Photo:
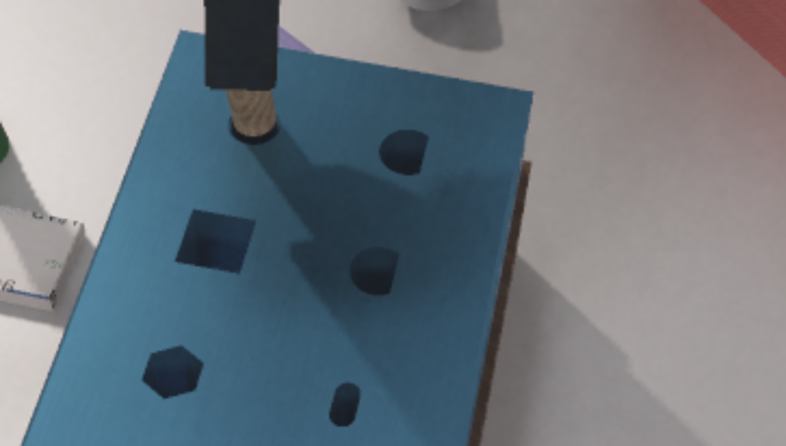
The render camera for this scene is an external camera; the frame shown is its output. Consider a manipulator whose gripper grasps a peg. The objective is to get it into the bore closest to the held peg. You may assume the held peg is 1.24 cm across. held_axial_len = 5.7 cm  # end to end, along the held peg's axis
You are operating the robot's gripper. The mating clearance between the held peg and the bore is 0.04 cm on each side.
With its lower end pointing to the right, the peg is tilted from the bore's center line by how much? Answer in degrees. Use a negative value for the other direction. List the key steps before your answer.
Lower end at [254, 118]
10 mm back along its center line: [250, 97]
If it were straight, that would be at [253, 96]
The difference has a component of 3.2 px to the left
At about 3.6 px/mm, that's 3.2 / 3.6 = 0.9 mm
Its back end leans asin(0.9 / 10) = 5° that way, so its lower end points to the right
Answer: 5
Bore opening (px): [254, 124]
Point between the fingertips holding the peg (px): [241, 55]
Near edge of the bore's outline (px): [255, 142]
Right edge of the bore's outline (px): [277, 123]
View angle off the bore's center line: 39 deg
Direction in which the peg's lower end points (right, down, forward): [0.03, 0.57, 0.82]
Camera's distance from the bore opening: 45.5 cm
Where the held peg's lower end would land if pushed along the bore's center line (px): [255, 123]
